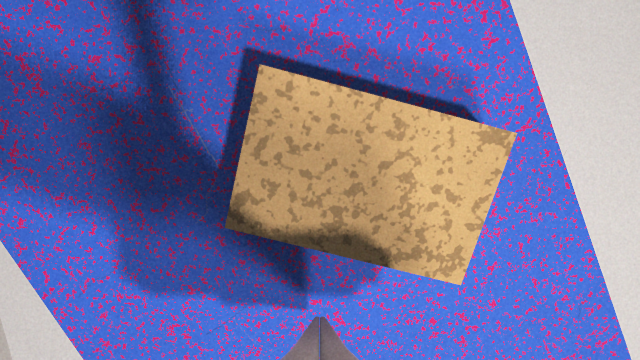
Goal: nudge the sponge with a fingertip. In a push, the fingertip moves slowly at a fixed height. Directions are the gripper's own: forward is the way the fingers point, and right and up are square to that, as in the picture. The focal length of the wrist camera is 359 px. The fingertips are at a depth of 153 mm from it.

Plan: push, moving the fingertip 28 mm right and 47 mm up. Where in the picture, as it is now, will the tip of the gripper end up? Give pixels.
[389, 229]

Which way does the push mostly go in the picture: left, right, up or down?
up

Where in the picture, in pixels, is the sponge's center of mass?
[362, 174]

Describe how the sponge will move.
It slides, and turns counterclockwise by about 20° (seen from above).

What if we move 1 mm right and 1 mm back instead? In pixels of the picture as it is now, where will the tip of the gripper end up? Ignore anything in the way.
[321, 335]

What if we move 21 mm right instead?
[370, 333]
